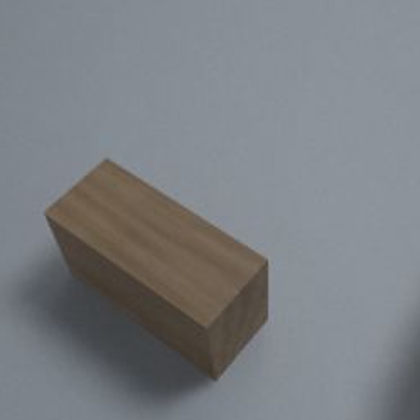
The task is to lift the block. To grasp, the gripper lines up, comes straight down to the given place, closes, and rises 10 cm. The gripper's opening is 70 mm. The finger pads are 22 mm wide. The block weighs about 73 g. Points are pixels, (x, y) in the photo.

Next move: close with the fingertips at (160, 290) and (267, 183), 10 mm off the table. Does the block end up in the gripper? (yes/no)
no
